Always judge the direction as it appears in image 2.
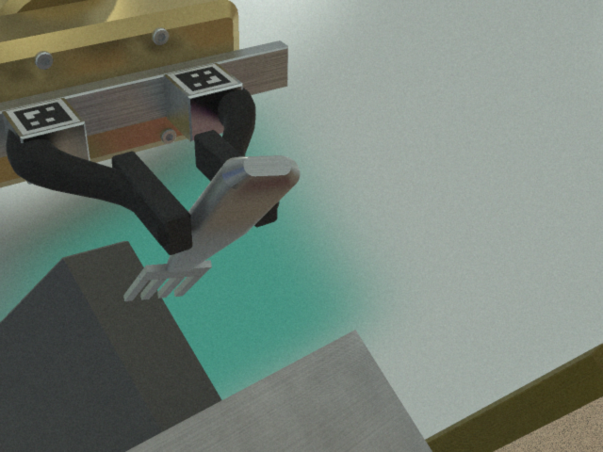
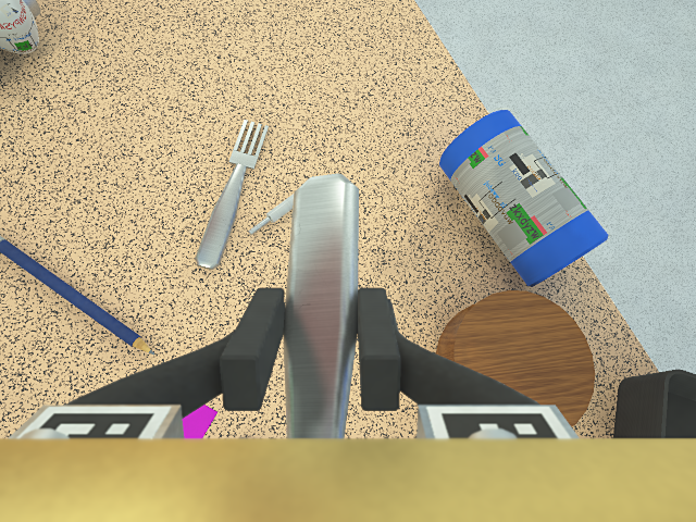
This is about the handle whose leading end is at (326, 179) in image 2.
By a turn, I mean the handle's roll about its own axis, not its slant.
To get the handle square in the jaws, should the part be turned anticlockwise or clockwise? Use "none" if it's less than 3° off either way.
clockwise
